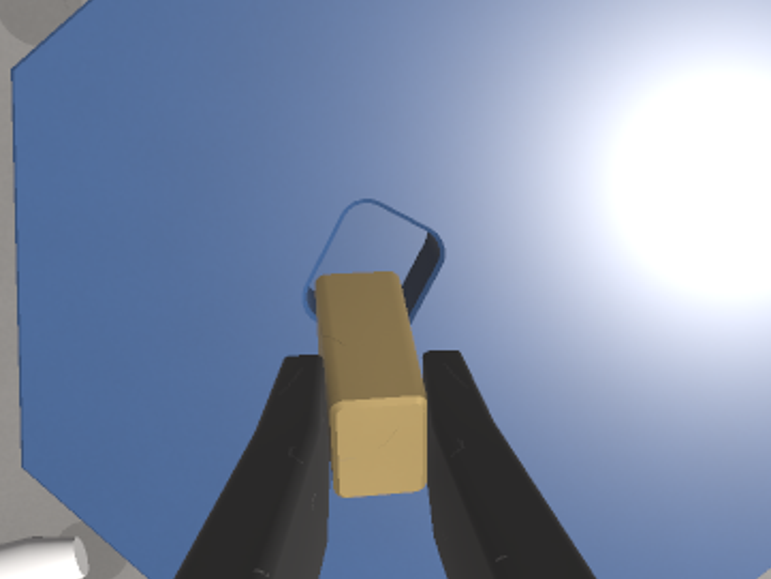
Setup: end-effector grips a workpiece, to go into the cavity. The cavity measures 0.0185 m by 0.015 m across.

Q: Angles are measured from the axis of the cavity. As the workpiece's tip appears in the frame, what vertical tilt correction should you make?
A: Tip tilted down

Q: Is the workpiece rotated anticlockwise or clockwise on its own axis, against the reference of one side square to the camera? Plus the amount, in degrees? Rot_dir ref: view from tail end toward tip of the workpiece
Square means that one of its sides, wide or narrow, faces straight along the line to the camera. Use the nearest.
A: 7° clockwise

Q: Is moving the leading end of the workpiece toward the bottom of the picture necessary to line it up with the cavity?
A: No

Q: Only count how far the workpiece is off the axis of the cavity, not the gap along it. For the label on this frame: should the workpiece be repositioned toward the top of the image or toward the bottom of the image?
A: Top

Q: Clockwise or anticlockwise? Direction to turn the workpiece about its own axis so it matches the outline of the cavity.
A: Clockwise

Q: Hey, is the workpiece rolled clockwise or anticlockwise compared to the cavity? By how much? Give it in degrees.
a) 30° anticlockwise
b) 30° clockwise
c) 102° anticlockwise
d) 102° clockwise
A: a

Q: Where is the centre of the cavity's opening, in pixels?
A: (373, 276)

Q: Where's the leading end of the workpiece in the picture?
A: (358, 317)

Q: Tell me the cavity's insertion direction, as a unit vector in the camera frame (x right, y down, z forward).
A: [-0.18, -0.35, 0.92]

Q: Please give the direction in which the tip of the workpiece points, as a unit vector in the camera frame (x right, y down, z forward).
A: [-0.19, -0.63, 0.76]

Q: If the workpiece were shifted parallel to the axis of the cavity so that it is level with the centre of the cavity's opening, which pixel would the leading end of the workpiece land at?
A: (351, 289)
